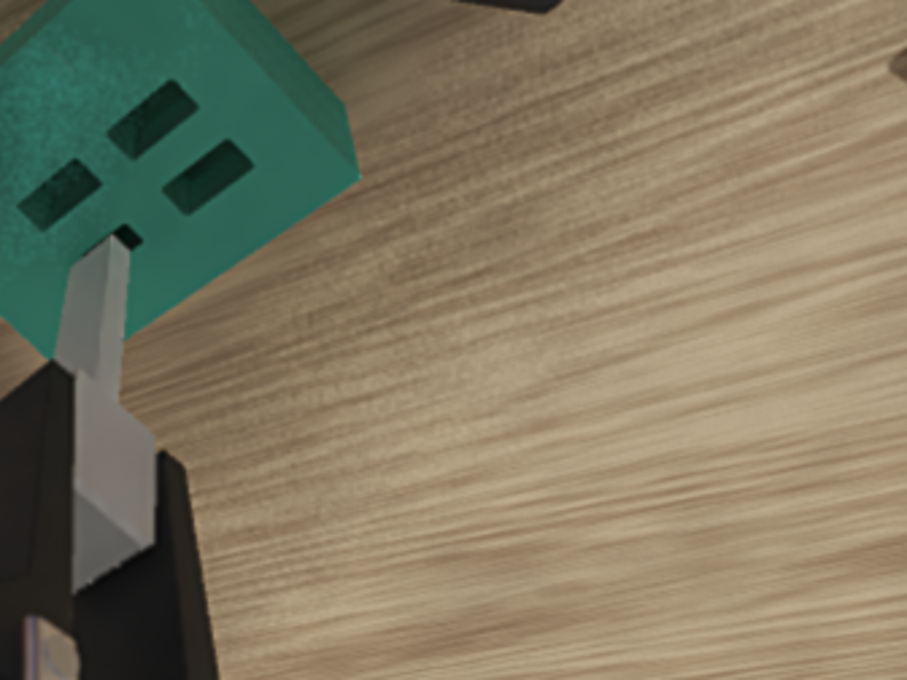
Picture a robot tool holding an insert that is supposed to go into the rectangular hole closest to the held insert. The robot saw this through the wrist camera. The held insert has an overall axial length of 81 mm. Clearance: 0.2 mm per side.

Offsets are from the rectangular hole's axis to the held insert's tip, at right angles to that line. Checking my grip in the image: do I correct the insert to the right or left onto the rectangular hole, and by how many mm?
Right, 2 mm
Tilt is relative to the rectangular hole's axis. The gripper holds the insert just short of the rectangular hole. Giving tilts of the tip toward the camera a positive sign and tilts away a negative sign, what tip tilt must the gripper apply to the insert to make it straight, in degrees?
+2°
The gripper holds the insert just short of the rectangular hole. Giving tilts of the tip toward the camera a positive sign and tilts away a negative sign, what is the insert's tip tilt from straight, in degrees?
-2°
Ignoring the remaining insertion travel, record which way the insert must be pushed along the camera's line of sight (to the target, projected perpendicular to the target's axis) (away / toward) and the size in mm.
Toward, 3 mm
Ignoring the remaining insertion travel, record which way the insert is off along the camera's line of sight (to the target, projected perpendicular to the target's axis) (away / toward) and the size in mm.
Away, 3 mm
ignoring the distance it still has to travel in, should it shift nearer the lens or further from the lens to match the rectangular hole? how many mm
nearer the lens, 3 mm
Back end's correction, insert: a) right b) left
b
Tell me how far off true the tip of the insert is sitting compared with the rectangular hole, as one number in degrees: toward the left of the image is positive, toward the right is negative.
3°
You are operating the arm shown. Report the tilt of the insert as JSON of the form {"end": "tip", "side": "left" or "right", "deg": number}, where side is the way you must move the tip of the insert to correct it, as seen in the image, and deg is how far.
{"end": "tip", "side": "right", "deg": 3}
